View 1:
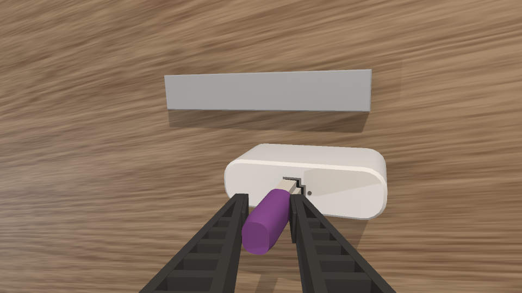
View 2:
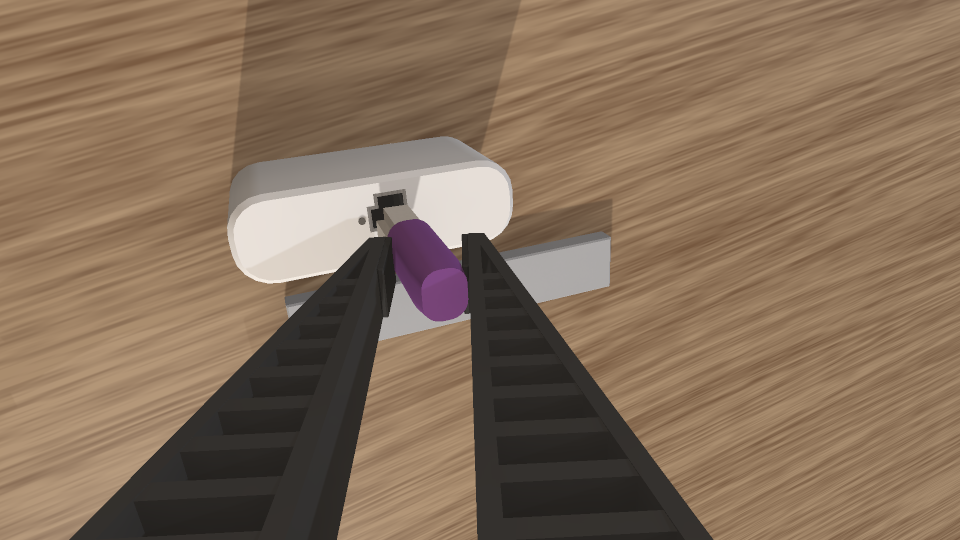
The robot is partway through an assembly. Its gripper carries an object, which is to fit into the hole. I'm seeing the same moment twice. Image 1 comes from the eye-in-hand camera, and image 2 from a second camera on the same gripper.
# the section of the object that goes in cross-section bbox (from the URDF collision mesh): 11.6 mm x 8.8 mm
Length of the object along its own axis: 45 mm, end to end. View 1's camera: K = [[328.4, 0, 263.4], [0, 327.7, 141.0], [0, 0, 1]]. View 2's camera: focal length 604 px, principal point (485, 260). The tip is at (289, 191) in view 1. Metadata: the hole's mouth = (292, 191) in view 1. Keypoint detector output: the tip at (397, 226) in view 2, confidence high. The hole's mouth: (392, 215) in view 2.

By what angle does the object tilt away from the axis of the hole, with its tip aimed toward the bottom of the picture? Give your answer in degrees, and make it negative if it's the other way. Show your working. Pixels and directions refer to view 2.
Tip at (397, 226)
30 mm back along its center line: (425, 267)
If it were straight, that would be at (425, 267)
The difference has a component of 0.0 px toward the bottom of the picture
At about 4.01 px/mm, that's 0.0 / 4.01 = 0.0 mm
Its back end leans asin(0.0 / 30) = 0° that way
=> 0

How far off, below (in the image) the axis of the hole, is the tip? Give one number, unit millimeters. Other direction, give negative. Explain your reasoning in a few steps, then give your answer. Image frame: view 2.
Tip at (397, 226), hole at (392, 215)
Gap along the axis ≈ 4.7 mm
Pushed straight in, it lands at (393, 221)
Its miss has a component of 5.5 px toward the bottom of the picture
Scale that way ≈ 3.42 px/mm
Offset = 5.5 / 3.42 = 1.6 mm
=> 1.6
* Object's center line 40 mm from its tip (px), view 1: (260, 231)
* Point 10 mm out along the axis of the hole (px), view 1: (286, 199)
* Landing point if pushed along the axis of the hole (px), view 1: (291, 188)
